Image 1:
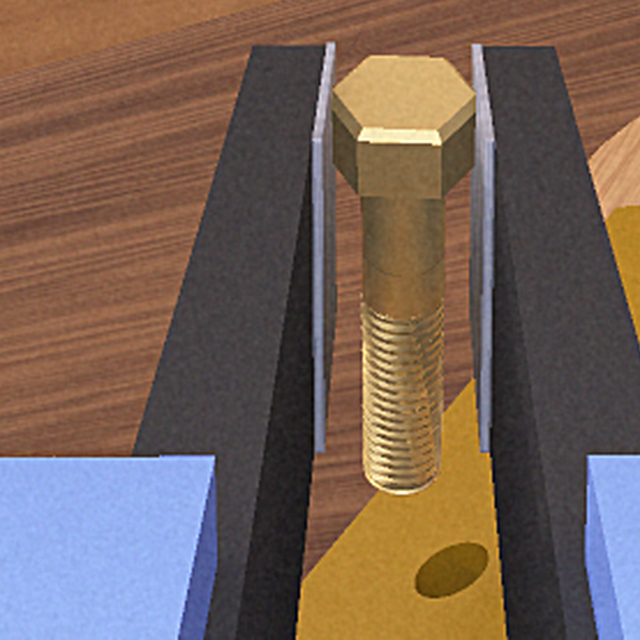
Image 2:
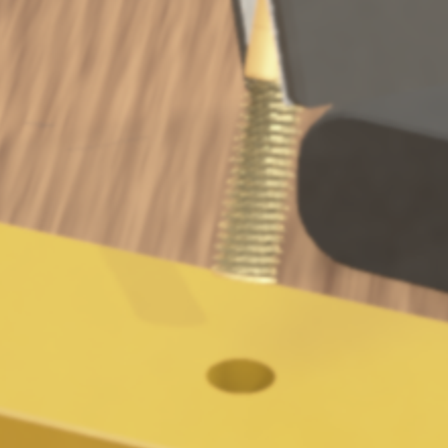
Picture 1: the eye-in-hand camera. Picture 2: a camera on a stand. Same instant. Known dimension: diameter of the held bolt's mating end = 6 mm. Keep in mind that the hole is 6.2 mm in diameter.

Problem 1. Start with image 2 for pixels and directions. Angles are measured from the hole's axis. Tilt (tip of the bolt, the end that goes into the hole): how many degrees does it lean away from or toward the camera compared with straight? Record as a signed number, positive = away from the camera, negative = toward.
-25°
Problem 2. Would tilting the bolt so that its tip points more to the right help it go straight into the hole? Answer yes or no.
yes
